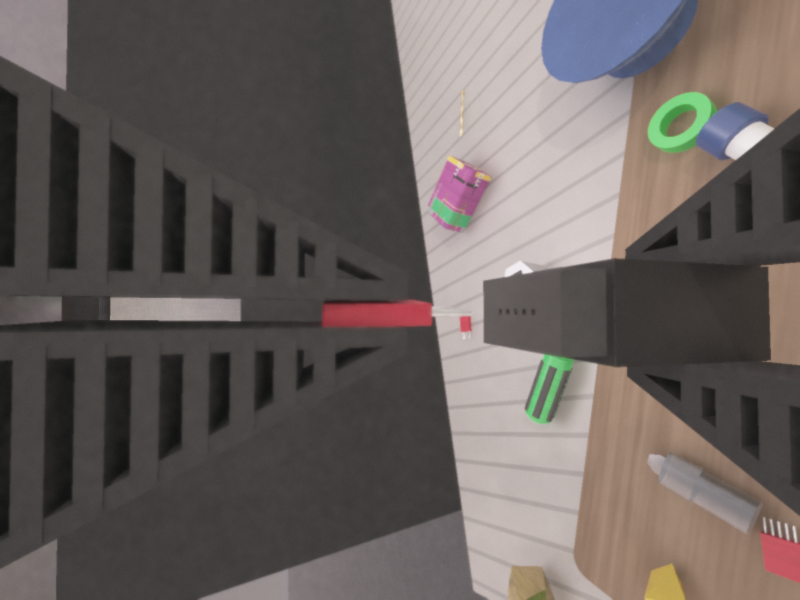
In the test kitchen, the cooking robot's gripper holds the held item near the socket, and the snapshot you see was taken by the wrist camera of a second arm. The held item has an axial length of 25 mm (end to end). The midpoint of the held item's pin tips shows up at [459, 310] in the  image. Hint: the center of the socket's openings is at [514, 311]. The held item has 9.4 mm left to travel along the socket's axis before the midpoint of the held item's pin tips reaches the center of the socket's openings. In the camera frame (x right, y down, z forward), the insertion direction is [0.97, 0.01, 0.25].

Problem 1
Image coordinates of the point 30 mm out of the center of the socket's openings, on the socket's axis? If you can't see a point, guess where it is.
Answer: [349, 310]
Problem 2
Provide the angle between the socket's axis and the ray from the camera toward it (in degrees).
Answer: 57
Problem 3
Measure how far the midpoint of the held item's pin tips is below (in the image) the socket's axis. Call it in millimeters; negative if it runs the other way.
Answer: -0.2
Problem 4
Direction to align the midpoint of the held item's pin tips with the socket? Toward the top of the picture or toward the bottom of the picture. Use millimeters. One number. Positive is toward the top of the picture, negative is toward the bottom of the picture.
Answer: -0.2
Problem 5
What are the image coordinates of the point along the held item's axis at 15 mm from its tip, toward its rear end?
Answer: [379, 311]
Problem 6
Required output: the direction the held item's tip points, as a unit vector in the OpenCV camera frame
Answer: [0.98, -0.01, 0.21]
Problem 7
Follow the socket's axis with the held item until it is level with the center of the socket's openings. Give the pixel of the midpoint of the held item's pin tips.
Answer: [504, 310]
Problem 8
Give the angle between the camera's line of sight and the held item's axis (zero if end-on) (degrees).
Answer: 68
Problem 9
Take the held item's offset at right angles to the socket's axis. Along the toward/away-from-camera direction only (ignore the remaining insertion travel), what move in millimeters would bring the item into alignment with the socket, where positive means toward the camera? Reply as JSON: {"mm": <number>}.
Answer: {"mm": 3.6}
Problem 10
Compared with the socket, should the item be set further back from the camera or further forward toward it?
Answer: Further forward
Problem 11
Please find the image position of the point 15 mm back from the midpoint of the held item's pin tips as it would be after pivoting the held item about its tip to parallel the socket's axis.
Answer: [379, 310]
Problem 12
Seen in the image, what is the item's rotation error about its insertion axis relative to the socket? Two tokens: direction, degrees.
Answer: clockwise 4
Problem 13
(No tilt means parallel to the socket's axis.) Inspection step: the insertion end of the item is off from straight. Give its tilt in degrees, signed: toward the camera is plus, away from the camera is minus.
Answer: 2°
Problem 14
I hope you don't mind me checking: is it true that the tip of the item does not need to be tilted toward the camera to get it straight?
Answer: Yes
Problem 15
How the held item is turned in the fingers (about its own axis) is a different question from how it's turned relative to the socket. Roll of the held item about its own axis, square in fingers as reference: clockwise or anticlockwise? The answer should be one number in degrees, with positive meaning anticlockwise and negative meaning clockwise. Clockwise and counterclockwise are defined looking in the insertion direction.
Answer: -3
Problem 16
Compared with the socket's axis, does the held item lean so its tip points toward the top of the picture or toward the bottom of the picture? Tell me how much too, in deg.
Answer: 1 degree up
